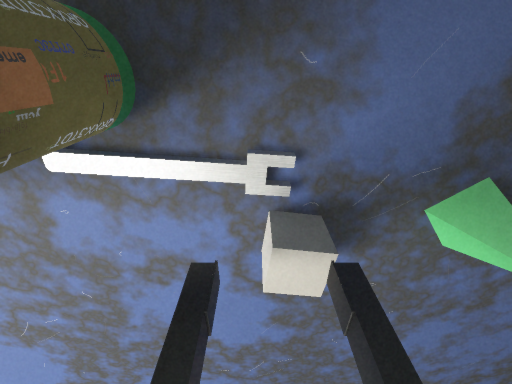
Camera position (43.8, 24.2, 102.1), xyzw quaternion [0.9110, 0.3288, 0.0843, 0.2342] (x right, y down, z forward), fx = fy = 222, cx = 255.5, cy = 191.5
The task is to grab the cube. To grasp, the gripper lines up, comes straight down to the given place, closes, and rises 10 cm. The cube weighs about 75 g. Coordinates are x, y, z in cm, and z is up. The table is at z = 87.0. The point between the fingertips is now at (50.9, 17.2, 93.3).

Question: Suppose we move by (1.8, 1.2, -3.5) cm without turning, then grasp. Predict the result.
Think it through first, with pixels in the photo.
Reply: Open fingertips: (257, 233) and (344, 233)
Their height above the table: 2.8 cm
Way in: clear.
The fingers overlap it by 1.6 cm from their tips.
Width at the pads: 4.4 cm
Once gripped, the pads press on it head-on.
Weight: about 75 g
Center of mass: (293, 251), 2.0 cm horizontally from the middle of where it's gripped
The pads can hold that.
Answer: It's held firmly, and lifts cleanly.

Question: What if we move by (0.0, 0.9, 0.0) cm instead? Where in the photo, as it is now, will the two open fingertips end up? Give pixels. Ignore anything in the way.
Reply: (228, 262) and (341, 262)

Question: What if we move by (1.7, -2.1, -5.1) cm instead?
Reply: (230, 245) and (305, 245)
